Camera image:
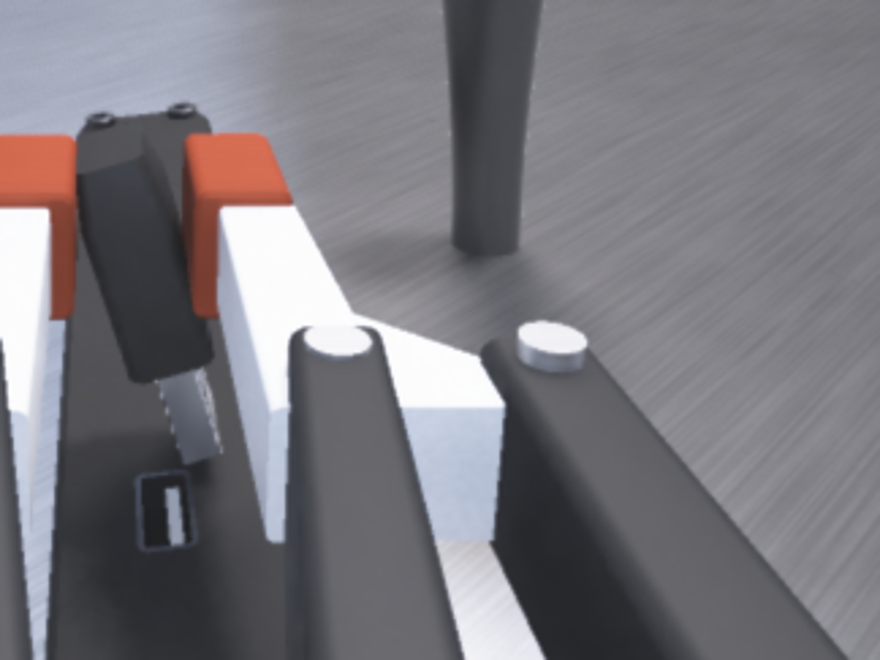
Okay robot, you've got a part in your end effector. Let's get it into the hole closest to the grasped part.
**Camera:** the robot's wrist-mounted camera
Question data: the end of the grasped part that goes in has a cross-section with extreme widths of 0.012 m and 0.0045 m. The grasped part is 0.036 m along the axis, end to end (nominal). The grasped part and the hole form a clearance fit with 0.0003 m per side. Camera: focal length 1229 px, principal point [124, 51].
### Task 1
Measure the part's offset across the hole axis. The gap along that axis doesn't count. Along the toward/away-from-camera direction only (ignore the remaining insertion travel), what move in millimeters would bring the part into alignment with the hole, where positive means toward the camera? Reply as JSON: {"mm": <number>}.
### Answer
{"mm": 10.3}
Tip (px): [198, 431]
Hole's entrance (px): [165, 509]
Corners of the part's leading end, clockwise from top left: [177, 409], [213, 399], [222, 455], [183, 466]
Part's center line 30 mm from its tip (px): [124, 197]
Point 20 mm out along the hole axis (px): [144, 341]
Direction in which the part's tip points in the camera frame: [0.29, 0.93, 0.24]
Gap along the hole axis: 2.5 mm
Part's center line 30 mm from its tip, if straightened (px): [170, 188]
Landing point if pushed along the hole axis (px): [201, 450]
